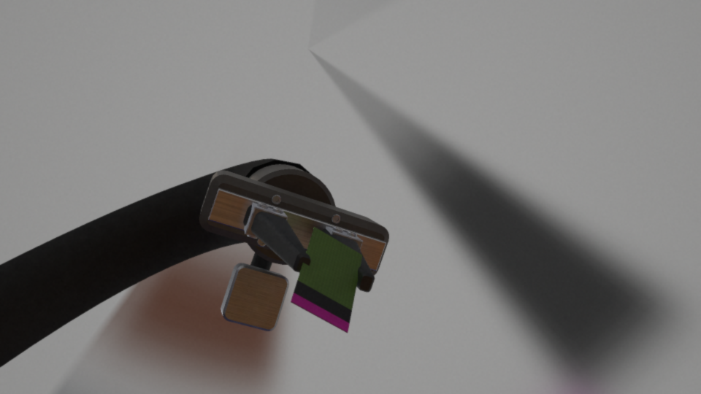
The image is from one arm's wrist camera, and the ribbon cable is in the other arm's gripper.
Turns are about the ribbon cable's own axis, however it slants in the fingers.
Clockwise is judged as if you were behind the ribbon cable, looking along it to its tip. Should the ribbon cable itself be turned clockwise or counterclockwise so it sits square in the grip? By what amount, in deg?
9° clockwise
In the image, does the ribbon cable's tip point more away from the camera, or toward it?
Toward
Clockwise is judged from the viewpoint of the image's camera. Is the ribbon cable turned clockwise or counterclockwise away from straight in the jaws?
Clockwise
